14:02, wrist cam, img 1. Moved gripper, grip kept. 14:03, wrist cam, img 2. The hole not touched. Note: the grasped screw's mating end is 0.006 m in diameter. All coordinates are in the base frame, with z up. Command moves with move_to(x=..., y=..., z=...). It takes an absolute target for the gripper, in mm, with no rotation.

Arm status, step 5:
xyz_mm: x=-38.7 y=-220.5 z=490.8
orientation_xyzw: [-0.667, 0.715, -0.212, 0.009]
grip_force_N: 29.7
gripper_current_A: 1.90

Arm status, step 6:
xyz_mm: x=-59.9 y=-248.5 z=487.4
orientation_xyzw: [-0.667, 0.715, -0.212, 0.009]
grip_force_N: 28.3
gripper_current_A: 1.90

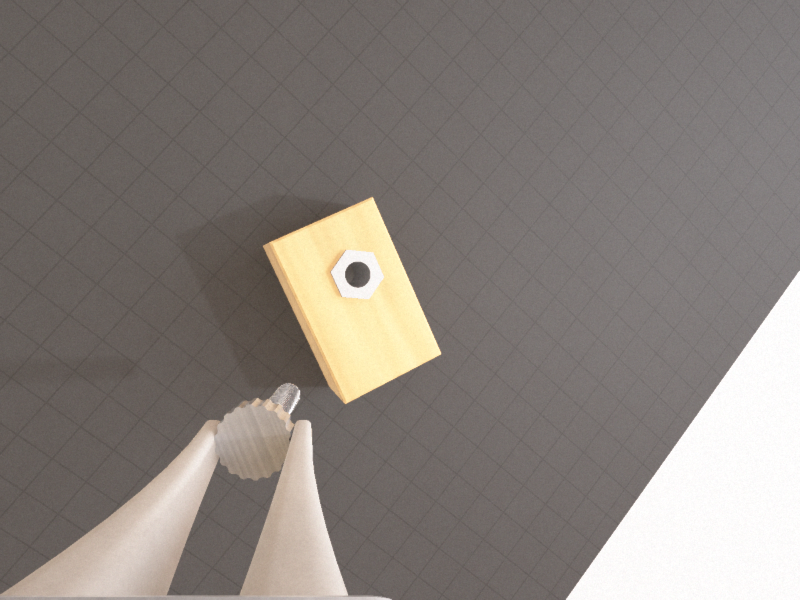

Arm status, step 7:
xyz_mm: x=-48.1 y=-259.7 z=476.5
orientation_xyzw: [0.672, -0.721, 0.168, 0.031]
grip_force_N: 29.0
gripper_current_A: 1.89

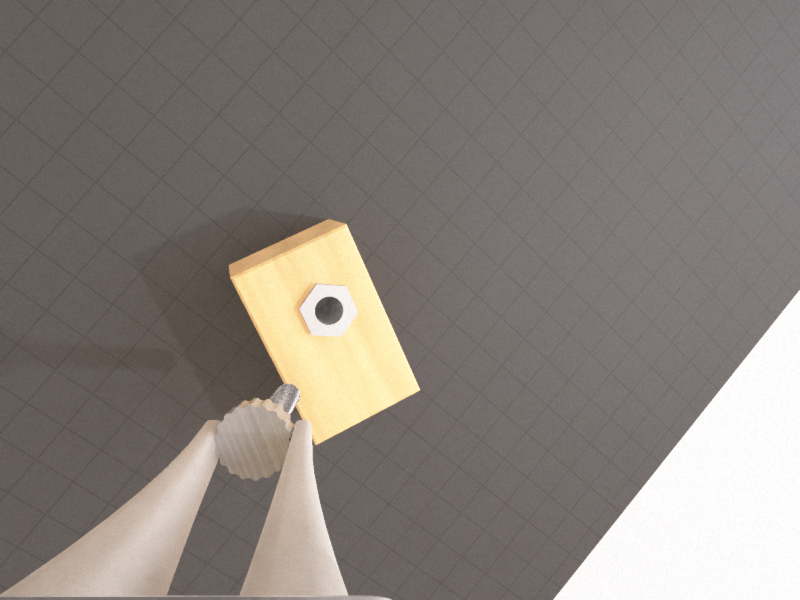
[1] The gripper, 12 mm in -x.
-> move_to(x=-60.1, y=-259.7, z=476.5)

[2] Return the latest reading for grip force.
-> 29.0 N

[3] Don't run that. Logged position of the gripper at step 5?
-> x=-38.7 y=-220.5 z=490.8
